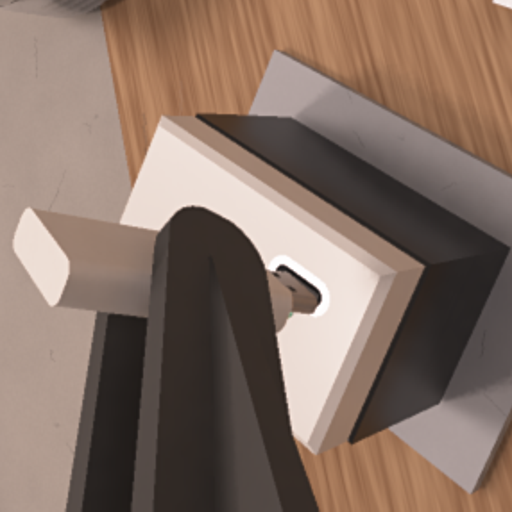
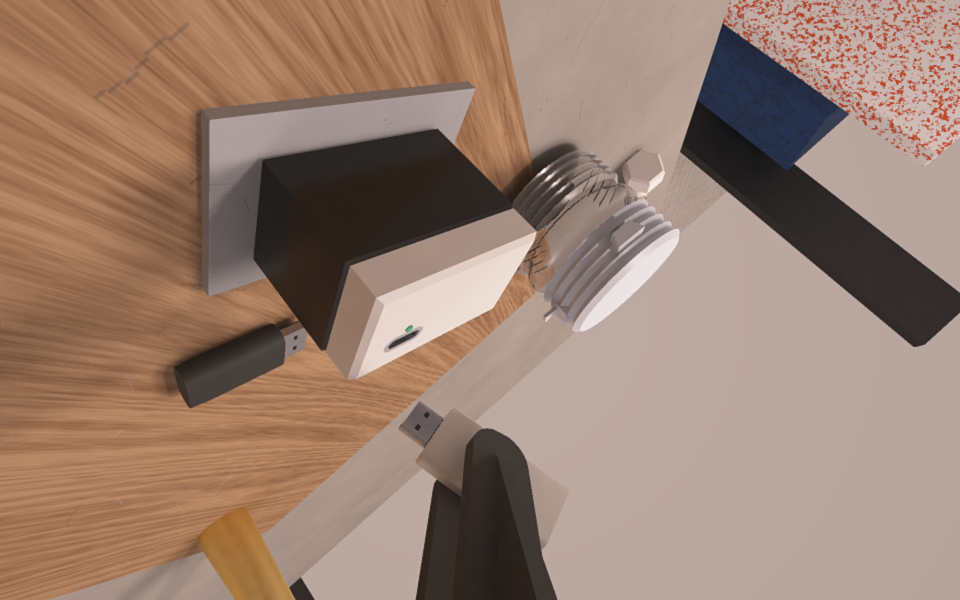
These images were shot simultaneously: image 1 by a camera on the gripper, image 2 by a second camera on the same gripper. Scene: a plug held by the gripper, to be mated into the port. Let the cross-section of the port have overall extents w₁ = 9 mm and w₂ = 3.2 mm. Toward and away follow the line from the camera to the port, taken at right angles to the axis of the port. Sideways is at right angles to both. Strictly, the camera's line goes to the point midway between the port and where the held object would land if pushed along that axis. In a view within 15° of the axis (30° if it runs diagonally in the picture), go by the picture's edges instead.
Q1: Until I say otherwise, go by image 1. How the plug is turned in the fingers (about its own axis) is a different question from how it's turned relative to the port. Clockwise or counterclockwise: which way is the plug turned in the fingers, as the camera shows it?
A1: counterclockwise

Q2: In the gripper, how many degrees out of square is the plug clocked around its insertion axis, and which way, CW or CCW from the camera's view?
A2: 25° CCW

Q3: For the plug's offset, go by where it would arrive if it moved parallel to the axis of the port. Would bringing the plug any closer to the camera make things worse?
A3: Yes

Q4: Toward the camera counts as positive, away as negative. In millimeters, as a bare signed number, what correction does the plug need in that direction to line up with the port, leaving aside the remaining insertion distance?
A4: -9.4

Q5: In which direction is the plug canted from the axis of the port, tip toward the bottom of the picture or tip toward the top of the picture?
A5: Down

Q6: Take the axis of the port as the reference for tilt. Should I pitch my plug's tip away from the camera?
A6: Yes.

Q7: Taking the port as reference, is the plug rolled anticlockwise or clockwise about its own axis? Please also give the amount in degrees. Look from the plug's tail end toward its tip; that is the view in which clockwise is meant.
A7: Anticlockwise, 3 degrees

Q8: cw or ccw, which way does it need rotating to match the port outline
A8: cw
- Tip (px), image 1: [299, 293]
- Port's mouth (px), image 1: [298, 285]
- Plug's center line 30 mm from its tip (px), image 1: [105, 264]
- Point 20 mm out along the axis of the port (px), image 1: [216, 301]
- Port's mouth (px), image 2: [403, 339]
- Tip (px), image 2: [408, 414]
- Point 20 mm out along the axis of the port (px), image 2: [458, 406]
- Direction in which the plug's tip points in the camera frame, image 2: [-0.81, -0.58, 0.04]
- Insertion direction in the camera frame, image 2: [-0.64, -0.71, 0.30]
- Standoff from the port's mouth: 14.3 mm
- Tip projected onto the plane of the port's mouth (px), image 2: [371, 366]
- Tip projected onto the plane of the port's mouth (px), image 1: [353, 282]
